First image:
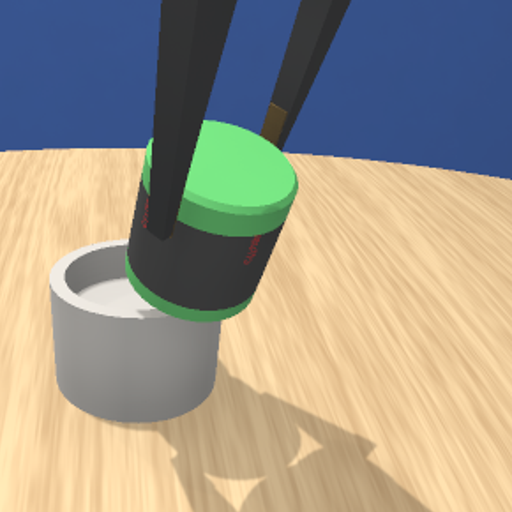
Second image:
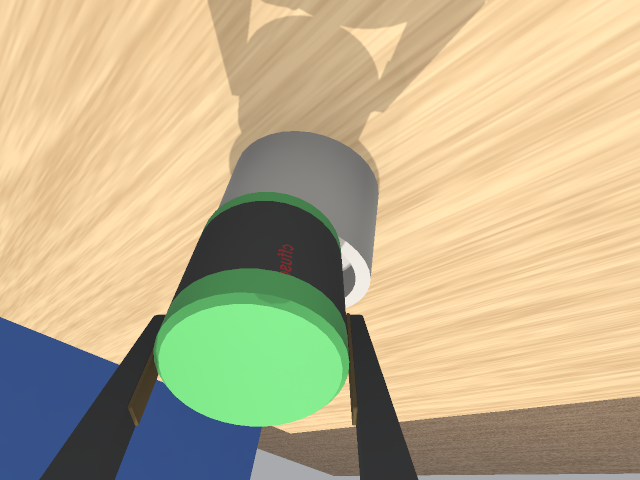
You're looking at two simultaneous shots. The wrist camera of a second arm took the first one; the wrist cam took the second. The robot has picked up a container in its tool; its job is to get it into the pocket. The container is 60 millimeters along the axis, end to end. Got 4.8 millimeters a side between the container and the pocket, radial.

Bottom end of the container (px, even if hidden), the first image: (190, 274)
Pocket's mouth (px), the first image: (137, 273)
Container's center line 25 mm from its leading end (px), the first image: (203, 230)
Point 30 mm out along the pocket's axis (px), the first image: (138, 211)
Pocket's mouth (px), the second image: (285, 272)
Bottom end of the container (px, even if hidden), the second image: (271, 251)
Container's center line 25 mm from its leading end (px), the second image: (264, 292)
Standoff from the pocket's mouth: 9.2 mm
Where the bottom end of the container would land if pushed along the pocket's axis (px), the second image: (276, 233)
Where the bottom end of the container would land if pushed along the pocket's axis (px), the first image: (189, 293)
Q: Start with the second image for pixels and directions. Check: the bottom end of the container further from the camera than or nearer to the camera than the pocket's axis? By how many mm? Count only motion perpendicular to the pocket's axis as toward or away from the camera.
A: 27.0 mm nearer
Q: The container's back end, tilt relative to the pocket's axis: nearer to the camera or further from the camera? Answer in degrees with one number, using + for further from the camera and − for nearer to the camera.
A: -20
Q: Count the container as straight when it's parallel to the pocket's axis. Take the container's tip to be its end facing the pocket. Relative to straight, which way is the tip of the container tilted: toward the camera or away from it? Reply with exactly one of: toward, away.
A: away
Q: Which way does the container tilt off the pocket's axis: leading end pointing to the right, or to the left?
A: Left
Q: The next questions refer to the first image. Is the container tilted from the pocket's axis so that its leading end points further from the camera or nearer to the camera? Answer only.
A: Further
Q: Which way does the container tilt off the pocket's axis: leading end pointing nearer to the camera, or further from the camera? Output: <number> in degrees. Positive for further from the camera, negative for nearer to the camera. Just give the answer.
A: 19
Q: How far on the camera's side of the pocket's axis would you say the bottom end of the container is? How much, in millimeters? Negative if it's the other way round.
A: 16.6
